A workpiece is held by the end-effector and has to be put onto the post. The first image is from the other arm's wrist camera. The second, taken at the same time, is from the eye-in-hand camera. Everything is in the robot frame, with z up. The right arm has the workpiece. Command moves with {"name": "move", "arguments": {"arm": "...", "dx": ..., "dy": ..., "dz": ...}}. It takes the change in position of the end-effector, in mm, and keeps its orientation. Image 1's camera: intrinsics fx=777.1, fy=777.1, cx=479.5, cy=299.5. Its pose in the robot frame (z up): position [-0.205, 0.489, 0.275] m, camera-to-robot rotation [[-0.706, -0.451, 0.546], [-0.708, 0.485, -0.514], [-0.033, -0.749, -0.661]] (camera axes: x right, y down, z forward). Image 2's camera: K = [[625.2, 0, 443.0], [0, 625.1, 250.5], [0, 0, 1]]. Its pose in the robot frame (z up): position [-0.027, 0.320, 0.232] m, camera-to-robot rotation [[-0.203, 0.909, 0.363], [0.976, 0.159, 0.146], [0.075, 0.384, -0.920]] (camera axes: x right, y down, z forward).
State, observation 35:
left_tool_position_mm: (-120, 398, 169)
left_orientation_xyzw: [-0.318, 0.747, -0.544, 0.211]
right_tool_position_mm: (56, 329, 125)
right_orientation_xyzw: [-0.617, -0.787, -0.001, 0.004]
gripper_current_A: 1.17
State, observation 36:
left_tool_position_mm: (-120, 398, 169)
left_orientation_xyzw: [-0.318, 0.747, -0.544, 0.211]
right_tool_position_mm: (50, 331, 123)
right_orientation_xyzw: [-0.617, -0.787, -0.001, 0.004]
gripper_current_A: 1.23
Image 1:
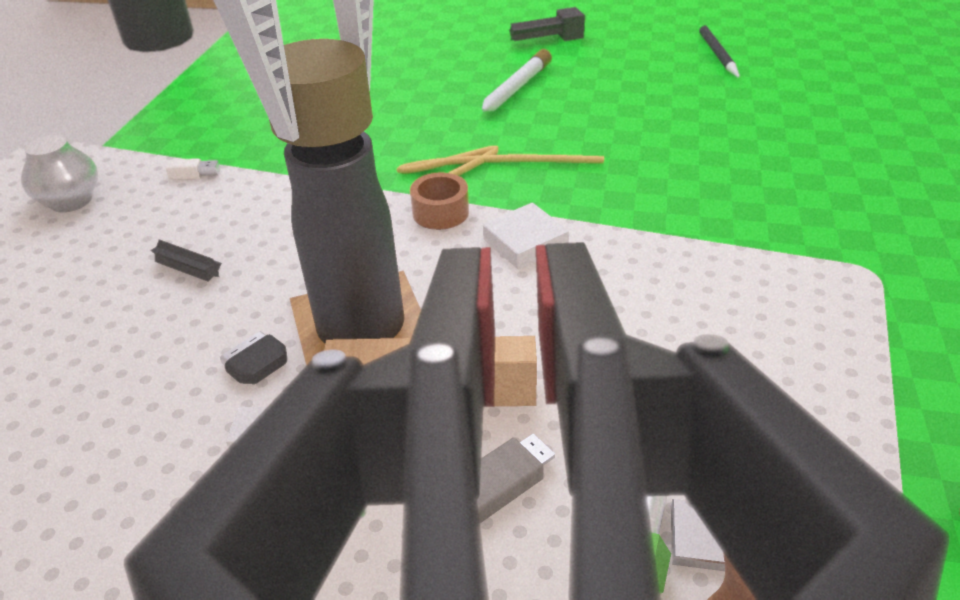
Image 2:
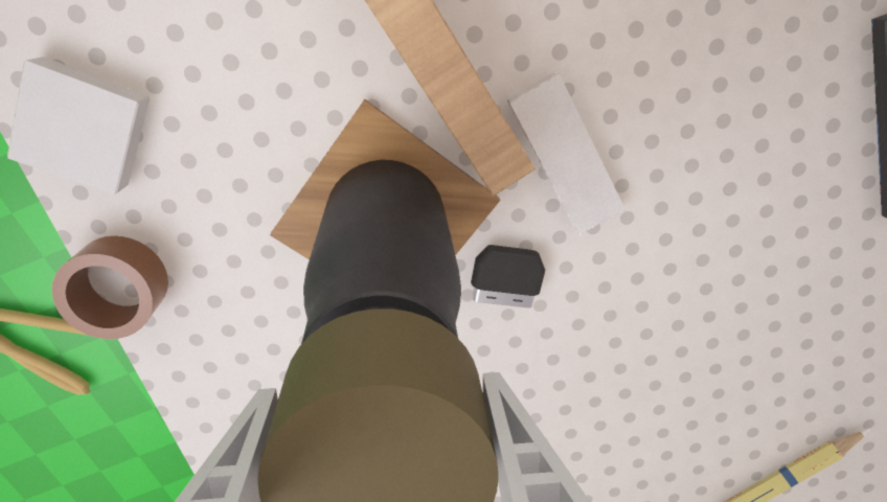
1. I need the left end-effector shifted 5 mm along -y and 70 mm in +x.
{"name": "move", "arguments": {"arm": "left", "dx": 70, "dy": -5, "dz": 0}}
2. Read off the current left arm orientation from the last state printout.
[-0.318, 0.747, -0.544, 0.211]
